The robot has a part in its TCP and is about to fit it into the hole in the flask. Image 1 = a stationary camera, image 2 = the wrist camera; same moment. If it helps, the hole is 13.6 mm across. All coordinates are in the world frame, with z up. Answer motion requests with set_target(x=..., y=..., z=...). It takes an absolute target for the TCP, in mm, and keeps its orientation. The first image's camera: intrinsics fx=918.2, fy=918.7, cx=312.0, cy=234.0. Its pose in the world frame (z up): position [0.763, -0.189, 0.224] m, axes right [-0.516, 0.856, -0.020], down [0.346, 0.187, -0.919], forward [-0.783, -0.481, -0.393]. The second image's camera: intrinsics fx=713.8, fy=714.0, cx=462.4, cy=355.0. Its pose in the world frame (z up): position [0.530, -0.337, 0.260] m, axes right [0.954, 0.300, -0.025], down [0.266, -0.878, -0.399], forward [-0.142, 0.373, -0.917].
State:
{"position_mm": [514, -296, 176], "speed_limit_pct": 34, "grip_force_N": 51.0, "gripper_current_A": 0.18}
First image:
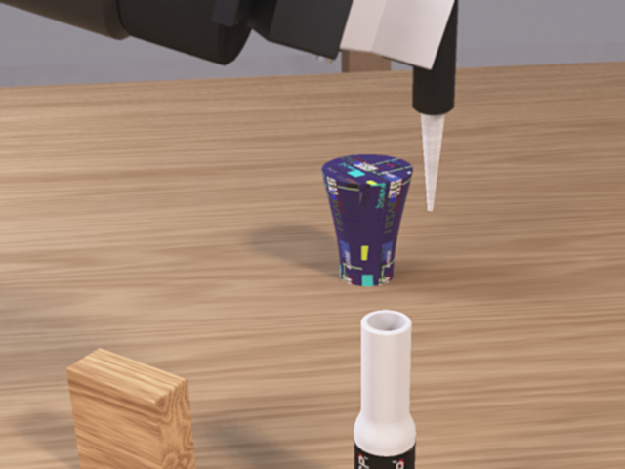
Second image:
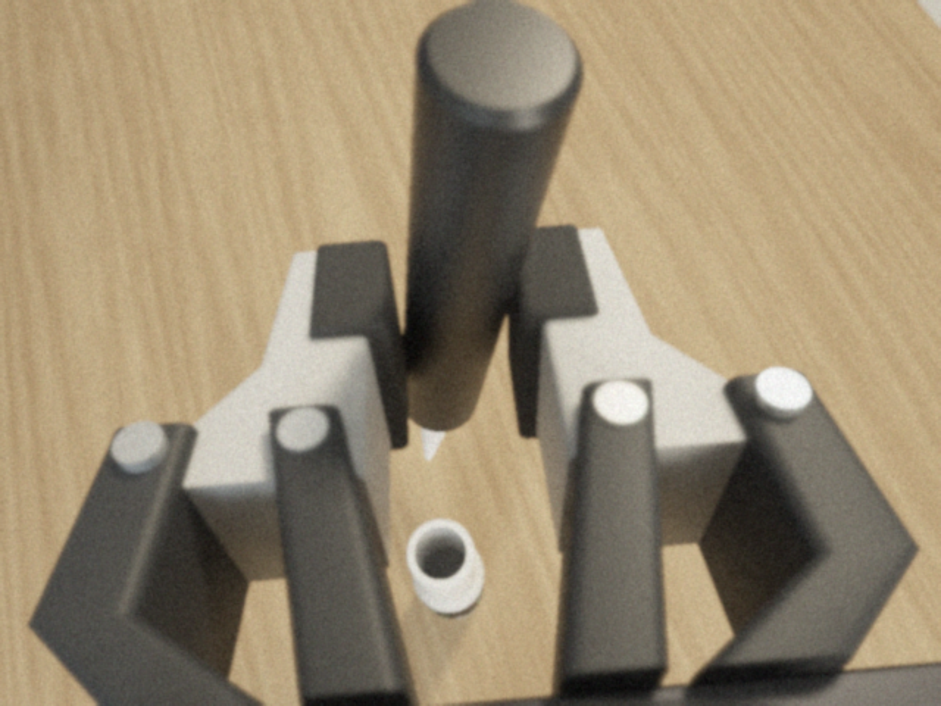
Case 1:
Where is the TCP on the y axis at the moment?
-296 mm

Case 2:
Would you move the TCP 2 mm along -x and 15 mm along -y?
set_target(x=512, y=-311, z=176)

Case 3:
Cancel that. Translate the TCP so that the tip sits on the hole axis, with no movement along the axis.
set_target(x=519, y=-309, z=176)
